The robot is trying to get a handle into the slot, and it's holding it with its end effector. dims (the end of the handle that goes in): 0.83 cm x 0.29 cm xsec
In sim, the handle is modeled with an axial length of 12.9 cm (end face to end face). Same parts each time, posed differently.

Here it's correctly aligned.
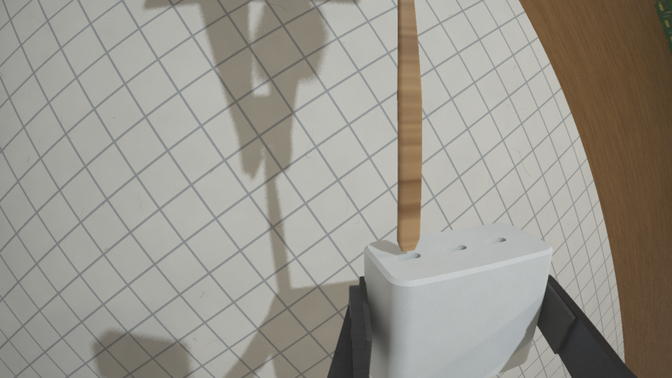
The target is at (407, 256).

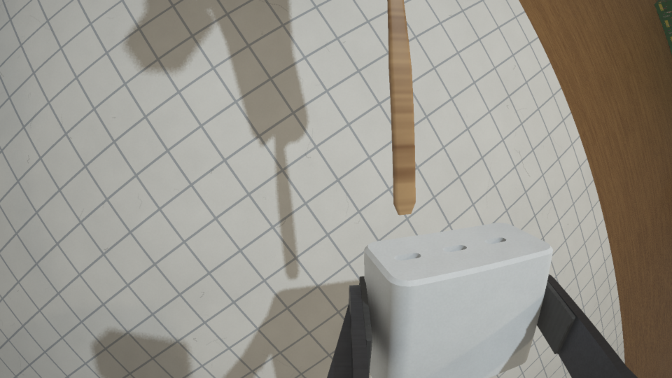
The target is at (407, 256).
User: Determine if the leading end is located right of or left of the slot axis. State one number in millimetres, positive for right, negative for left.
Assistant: -1.6
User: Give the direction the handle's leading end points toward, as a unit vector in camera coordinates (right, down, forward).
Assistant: [0.05, 0.98, 0.18]

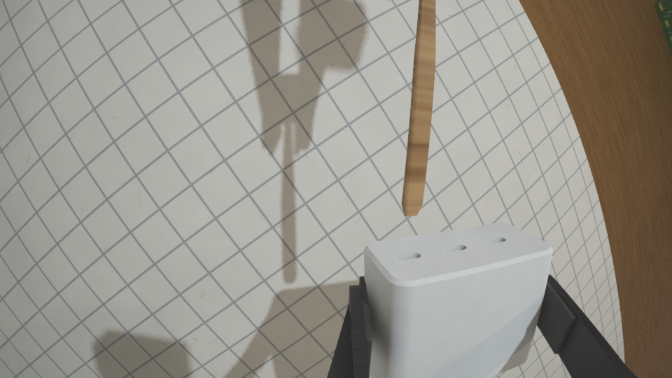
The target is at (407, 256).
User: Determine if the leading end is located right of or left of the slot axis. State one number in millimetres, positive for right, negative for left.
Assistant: 0.6
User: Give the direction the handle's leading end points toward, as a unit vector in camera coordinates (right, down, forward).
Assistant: [-0.06, 0.97, 0.22]

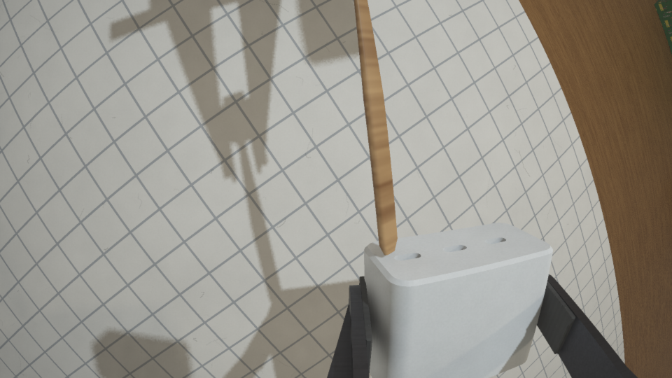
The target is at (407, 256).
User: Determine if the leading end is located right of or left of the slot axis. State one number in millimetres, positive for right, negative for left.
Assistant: -6.4
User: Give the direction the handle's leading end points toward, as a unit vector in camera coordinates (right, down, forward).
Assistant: [0.13, 0.96, 0.23]

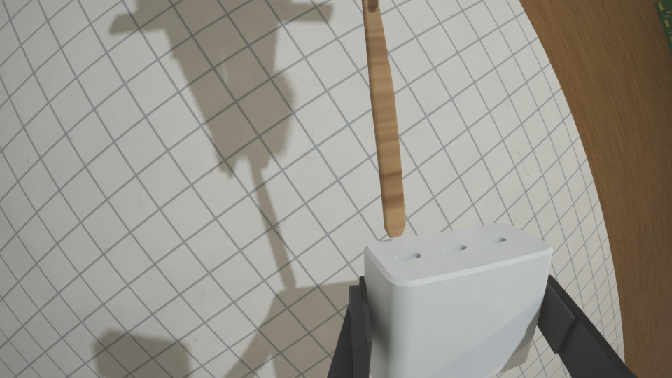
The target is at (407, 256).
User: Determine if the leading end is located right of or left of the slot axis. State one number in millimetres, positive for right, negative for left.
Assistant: -4.5
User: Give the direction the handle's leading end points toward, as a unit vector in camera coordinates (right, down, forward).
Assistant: [0.14, 0.94, 0.33]

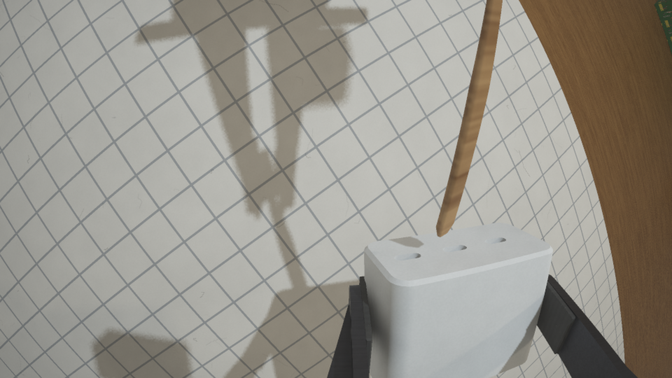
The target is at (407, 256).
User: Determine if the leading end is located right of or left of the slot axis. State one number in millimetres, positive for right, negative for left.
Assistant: 11.6
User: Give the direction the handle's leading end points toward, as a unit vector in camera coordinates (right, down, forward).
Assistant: [-0.05, 0.83, 0.56]

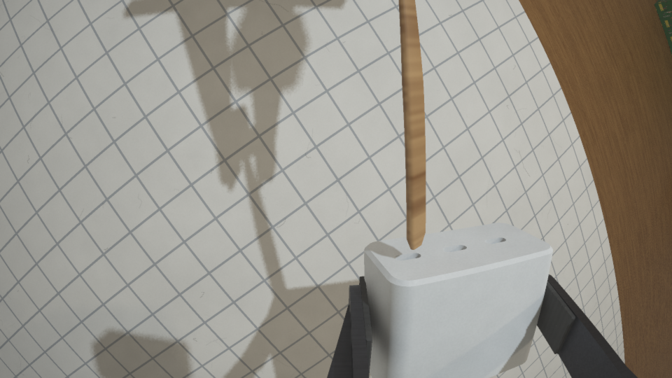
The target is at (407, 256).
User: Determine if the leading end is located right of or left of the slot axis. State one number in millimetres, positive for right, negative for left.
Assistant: 2.7
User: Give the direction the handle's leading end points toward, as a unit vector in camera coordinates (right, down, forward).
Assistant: [0.08, 0.94, 0.33]

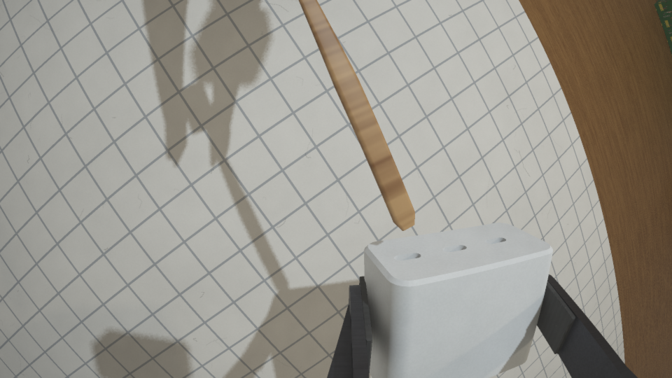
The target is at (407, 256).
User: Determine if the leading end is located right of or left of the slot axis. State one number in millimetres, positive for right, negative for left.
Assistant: -0.1
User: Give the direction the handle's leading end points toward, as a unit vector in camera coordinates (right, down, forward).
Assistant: [0.41, 0.90, 0.16]
